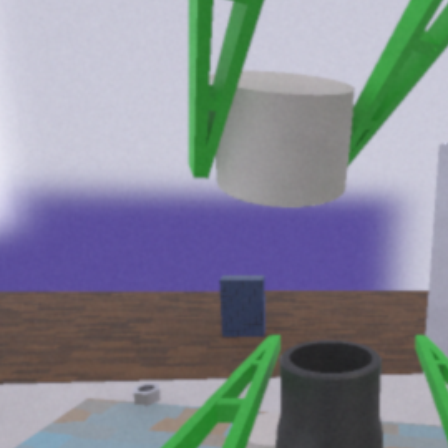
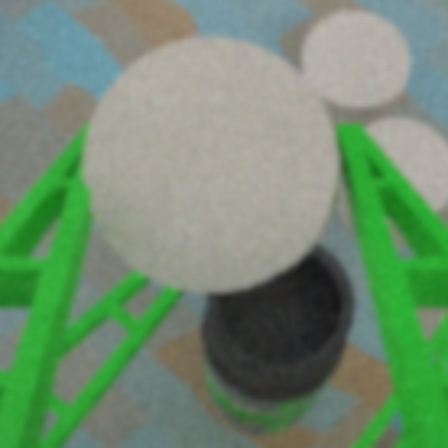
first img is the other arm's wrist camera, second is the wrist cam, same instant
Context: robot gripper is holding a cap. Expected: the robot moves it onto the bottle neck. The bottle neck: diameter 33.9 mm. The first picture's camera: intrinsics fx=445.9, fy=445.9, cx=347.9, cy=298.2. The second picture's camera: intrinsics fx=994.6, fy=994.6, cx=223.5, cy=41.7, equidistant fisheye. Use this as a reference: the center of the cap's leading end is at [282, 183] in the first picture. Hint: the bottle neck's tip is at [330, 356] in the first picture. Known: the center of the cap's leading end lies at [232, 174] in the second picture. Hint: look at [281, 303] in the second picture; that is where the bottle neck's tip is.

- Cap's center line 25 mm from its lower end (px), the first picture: [283, 95]
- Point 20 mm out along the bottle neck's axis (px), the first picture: [331, 298]
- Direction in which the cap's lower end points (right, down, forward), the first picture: [-0.09, 0.84, 0.54]
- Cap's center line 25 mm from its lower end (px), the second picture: [211, 165]
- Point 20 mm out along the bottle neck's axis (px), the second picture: [286, 281]
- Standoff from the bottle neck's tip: 55.5 mm
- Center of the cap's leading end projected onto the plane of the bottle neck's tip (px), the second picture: [230, 258]
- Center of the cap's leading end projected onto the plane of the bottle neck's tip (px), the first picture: [284, 353]
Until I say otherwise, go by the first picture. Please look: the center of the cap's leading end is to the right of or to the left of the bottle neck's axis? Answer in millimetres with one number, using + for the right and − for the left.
-15.4
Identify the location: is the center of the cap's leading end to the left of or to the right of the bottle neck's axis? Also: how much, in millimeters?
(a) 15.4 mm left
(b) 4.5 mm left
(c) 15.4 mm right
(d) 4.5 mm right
a
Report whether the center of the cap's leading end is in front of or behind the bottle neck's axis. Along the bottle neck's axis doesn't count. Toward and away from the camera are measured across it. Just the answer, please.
Behind
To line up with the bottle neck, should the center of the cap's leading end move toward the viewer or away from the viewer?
Toward
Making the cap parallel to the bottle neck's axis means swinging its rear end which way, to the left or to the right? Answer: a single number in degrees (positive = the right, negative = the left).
-2
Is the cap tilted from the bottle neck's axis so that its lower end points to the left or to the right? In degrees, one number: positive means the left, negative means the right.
2
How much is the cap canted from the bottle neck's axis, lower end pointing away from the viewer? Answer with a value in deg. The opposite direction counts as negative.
19
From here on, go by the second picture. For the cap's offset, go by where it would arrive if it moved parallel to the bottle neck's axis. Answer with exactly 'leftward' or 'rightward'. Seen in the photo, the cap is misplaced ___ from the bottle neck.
leftward
